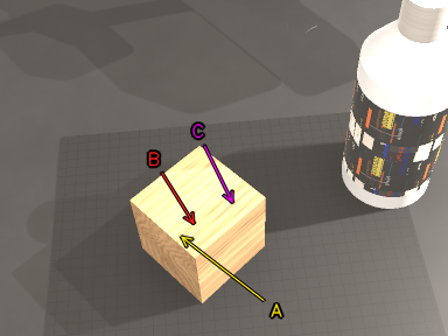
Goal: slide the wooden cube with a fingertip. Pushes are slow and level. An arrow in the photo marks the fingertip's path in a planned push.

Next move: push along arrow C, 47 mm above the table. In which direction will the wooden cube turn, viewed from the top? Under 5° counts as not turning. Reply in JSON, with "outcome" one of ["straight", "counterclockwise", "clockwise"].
{"outcome": "clockwise"}
